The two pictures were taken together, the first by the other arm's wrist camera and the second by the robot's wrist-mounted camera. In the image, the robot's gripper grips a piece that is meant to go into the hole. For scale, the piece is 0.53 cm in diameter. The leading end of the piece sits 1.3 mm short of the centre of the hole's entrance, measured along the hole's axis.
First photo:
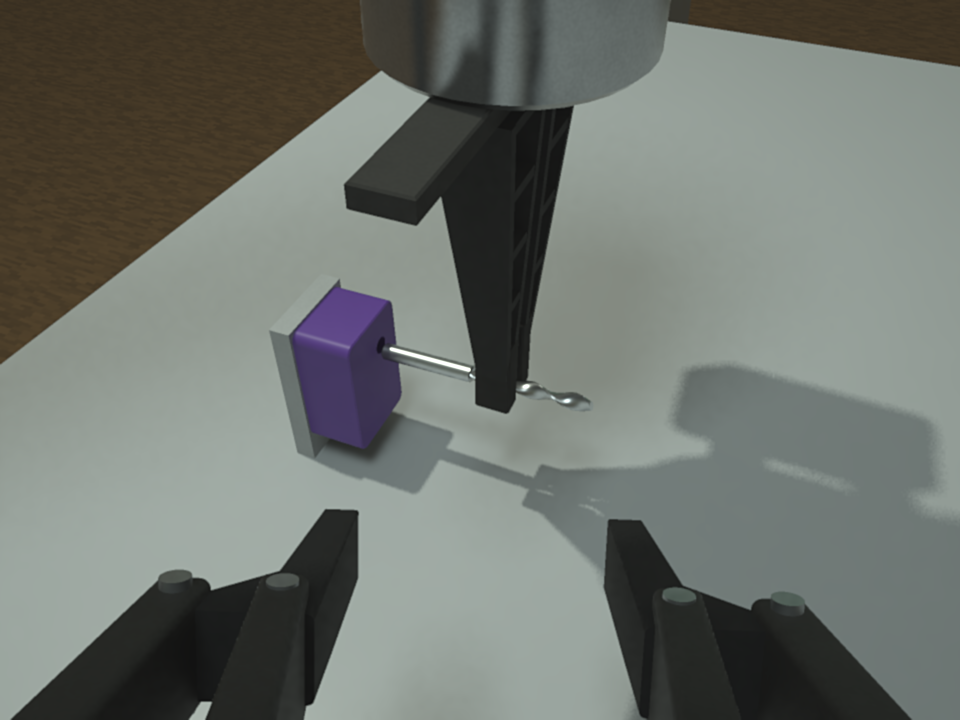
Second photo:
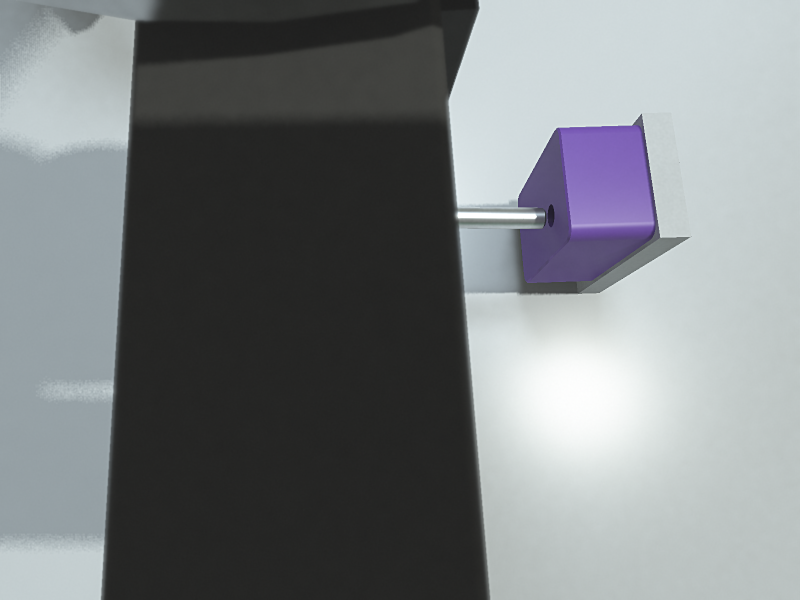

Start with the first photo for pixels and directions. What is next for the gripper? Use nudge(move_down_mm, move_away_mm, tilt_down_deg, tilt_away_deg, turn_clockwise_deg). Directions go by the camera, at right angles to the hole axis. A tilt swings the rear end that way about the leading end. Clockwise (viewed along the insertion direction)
nudge(-1.4, -1.3, 1, 3, 0)
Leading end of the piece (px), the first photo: (384, 350)
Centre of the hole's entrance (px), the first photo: (380, 345)
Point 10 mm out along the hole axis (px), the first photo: (409, 352)
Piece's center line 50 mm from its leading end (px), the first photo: (531, 389)
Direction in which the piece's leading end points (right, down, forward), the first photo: [-0.91, -0.24, 0.35]
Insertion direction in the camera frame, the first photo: [-0.92, -0.25, 0.31]
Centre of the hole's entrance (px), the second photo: (550, 215)
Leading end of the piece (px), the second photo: (543, 218)
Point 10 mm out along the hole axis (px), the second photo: (510, 217)
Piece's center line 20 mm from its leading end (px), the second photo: (464, 217)
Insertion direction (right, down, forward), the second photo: [1.00, -0.03, 0.01]
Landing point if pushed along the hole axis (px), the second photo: (548, 218)
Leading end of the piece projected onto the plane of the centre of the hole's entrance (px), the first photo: (381, 349)
